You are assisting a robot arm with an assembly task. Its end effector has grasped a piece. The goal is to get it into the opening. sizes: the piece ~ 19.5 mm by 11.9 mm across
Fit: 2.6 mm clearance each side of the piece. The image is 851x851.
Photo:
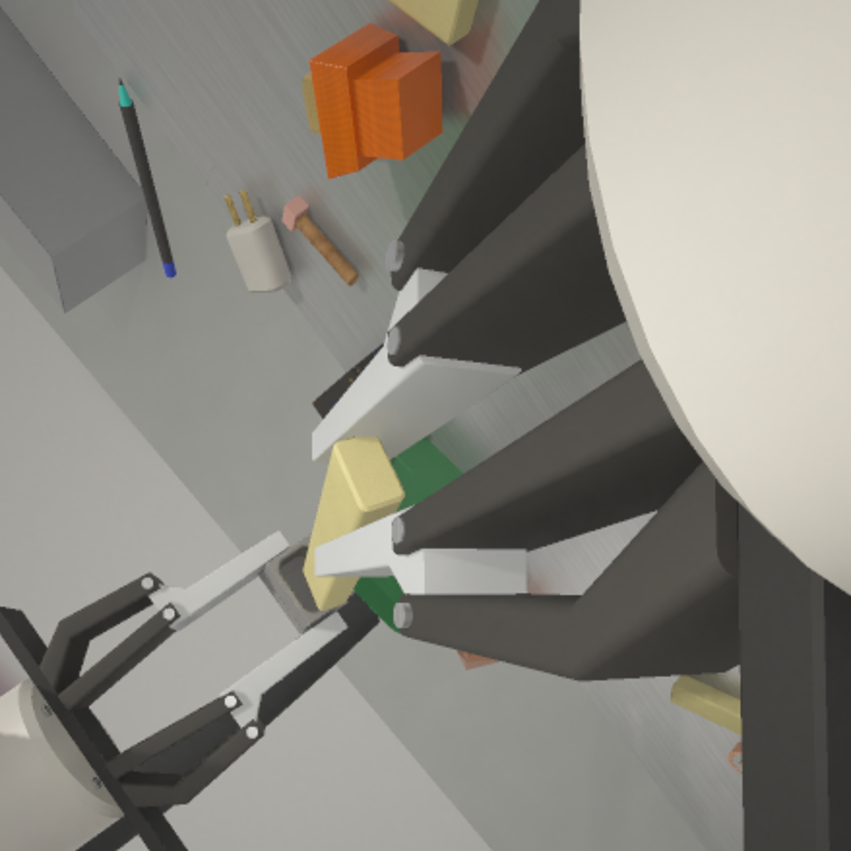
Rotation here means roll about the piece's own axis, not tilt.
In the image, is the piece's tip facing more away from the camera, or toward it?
Away
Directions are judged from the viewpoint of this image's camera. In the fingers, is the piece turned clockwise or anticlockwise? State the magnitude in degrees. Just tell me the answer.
Anticlockwise, 18.7°
